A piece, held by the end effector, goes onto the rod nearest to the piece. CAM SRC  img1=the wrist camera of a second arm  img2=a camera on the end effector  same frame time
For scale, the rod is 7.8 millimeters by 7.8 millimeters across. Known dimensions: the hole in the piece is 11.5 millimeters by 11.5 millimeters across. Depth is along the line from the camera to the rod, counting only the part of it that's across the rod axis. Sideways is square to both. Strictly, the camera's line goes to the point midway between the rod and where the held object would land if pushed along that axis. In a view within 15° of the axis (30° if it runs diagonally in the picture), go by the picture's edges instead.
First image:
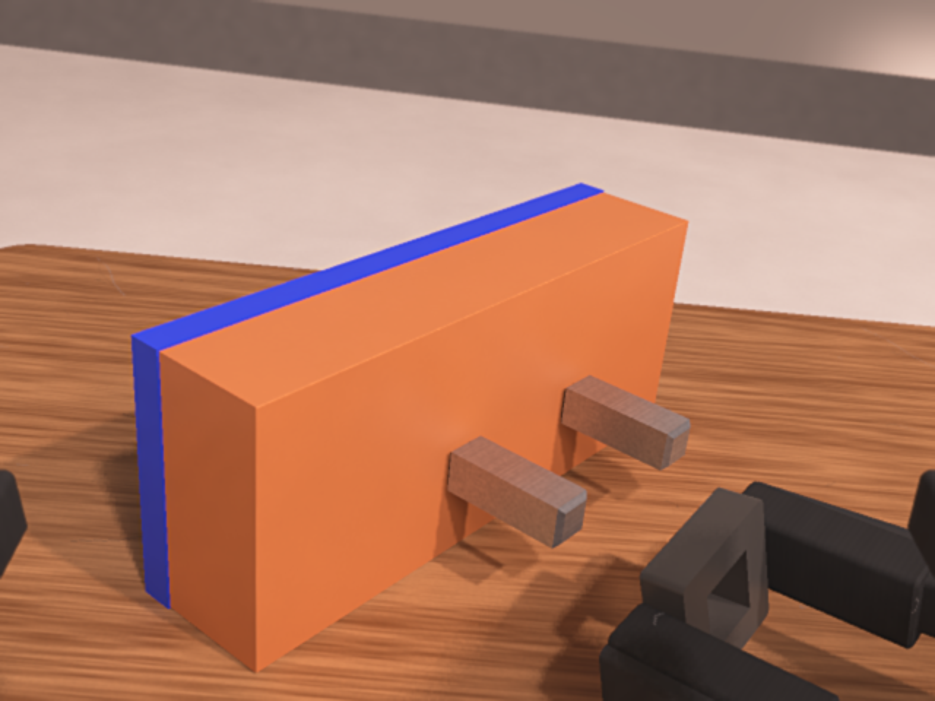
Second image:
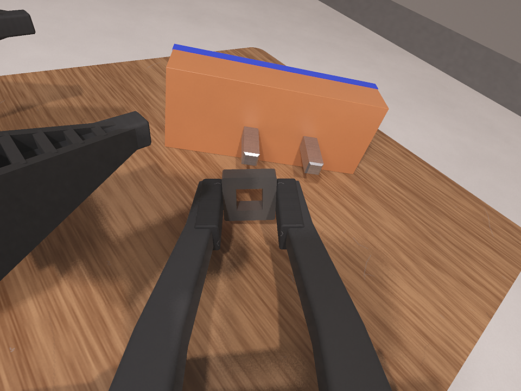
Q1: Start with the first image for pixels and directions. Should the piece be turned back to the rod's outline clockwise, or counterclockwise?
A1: clockwise
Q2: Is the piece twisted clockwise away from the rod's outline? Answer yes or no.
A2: No
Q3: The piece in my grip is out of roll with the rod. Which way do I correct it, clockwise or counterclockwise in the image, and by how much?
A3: Clockwise, by 11°.
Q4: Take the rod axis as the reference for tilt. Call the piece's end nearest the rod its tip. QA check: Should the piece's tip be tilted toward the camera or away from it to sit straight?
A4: The tip should be tilted 7° toward the camera.
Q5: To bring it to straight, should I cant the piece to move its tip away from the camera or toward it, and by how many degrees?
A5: Tip toward the camera, 7°
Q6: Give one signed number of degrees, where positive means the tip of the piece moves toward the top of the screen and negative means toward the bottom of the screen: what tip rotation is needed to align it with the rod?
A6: 7
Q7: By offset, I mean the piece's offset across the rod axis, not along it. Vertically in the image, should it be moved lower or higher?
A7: Higher
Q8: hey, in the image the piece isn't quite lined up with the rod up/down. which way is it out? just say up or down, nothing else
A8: down
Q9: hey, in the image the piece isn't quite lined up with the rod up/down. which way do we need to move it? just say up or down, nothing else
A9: up
